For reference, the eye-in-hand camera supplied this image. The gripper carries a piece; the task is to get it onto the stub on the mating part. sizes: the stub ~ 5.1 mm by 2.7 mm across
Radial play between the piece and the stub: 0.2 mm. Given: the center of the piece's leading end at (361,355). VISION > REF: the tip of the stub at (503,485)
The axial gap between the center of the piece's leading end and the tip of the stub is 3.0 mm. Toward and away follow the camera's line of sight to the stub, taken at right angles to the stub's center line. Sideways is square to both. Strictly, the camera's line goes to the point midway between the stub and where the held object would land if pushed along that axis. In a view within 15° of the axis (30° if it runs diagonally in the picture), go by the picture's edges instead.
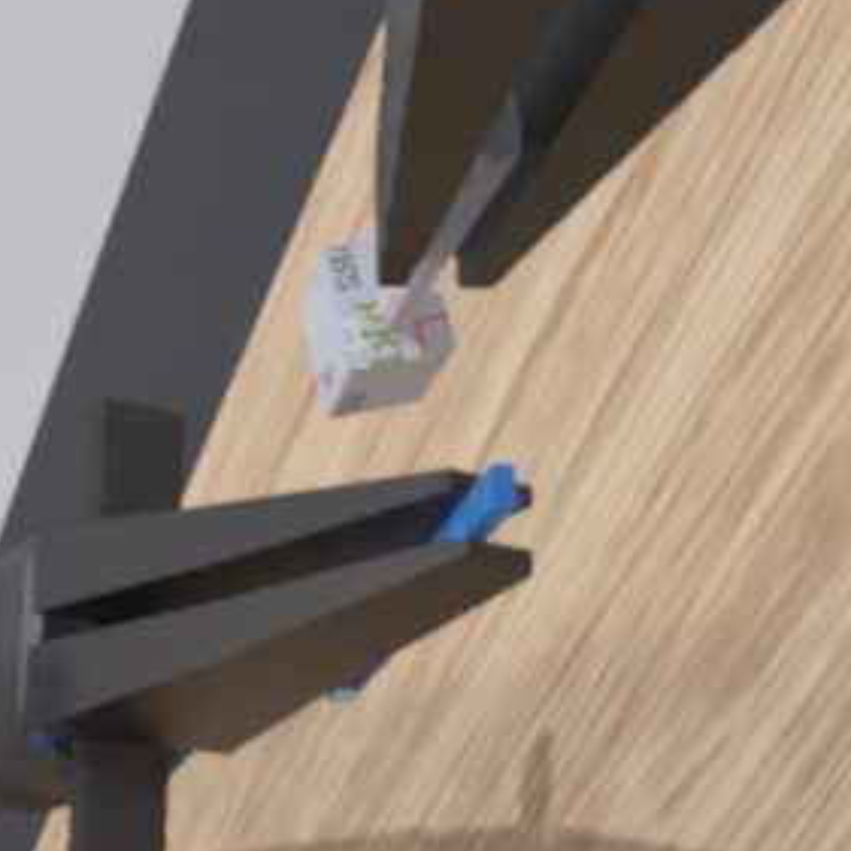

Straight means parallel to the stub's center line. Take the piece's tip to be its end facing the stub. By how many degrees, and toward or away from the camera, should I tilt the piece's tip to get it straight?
2.7 degrees, toward the camera.

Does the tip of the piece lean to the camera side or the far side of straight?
It leans to the far side, by 2.7°.

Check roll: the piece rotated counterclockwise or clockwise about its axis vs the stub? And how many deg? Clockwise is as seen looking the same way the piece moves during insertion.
13.6° counterclockwise

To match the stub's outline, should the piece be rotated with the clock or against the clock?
with

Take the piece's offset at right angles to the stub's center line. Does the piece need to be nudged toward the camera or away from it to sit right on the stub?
Toward it

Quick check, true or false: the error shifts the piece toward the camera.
False

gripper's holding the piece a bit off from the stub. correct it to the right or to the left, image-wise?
to the right

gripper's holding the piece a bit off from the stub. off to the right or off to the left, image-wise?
to the left

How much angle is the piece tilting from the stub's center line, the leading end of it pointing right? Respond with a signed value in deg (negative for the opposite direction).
-1.7

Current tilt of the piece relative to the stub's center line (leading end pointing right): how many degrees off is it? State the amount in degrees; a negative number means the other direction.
-1.7

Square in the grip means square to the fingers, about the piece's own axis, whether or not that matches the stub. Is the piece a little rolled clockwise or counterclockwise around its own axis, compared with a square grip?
Counterclockwise
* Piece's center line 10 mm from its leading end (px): (379,318)
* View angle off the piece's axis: 25.0°
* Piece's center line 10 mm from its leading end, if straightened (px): (379,313)
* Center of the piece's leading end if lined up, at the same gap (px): (511,475)
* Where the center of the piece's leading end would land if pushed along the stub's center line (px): (356,366)
